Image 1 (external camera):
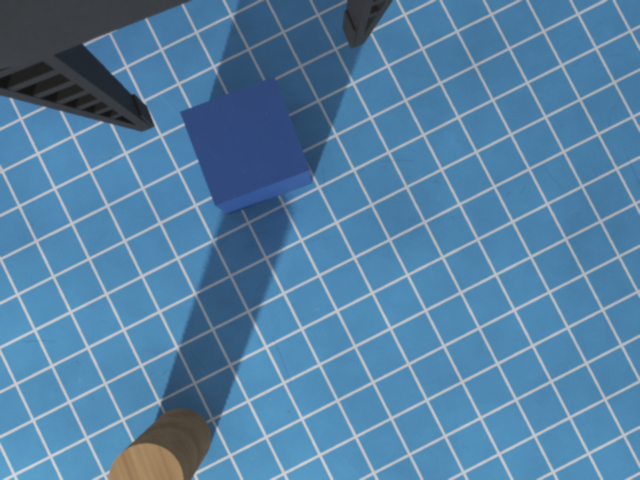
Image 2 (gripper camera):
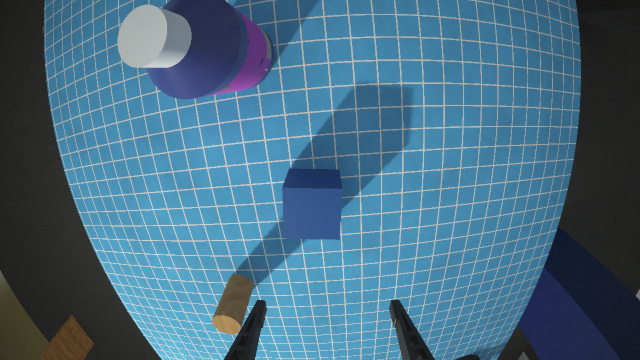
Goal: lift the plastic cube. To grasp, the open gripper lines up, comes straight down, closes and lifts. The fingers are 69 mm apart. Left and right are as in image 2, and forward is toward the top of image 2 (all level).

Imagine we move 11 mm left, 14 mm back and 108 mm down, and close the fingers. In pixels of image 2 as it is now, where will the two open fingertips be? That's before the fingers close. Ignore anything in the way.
[276, 228] and [352, 228]

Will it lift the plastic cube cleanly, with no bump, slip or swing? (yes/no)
yes
